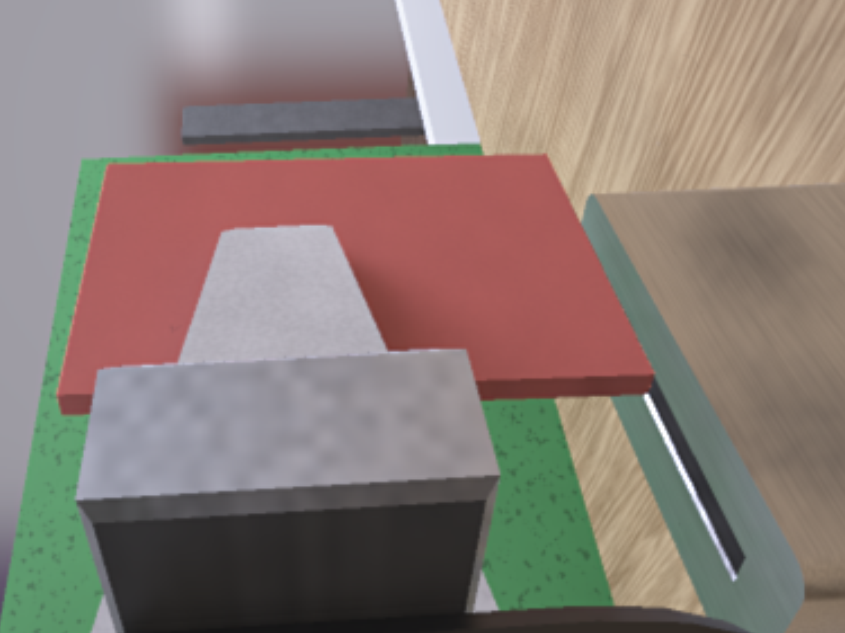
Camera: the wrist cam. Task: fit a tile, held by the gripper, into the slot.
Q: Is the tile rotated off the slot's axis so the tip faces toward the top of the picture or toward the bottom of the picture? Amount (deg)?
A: 0.9° down
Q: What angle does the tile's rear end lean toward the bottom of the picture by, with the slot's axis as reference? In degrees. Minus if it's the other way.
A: -0.9
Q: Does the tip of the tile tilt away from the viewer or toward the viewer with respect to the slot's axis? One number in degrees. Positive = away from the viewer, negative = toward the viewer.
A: 1.0
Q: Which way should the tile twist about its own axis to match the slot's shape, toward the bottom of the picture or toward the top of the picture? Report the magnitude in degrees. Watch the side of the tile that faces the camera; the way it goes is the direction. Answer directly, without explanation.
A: 1.2° up
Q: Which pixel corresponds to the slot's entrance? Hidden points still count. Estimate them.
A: [658, 404]
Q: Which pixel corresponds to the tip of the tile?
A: [590, 257]
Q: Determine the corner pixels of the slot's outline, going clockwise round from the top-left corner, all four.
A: [602, 276], [743, 556], [732, 577], [597, 297]
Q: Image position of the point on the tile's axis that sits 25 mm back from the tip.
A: [429, 261]
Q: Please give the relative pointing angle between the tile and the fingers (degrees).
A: 90.0
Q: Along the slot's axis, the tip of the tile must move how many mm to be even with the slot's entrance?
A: 6.7 mm
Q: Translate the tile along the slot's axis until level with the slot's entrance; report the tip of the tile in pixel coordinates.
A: [633, 255]
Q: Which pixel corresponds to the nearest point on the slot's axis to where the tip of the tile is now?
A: [612, 406]
